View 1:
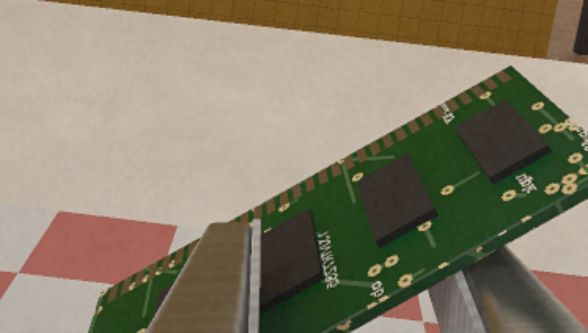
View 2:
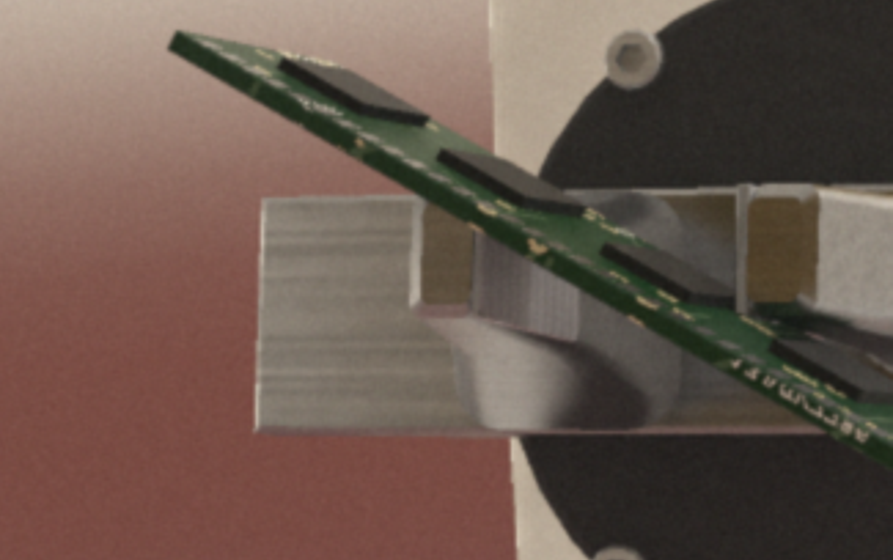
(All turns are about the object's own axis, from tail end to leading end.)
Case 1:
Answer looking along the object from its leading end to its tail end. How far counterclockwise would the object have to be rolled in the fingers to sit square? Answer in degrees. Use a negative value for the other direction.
30
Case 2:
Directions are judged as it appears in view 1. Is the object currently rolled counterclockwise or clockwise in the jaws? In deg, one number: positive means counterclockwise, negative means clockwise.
30
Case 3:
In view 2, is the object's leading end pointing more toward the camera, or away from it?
toward
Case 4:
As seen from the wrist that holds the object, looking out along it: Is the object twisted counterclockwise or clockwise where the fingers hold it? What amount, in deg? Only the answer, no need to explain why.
counterclockwise, 30 degrees
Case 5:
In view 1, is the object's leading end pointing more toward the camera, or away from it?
away
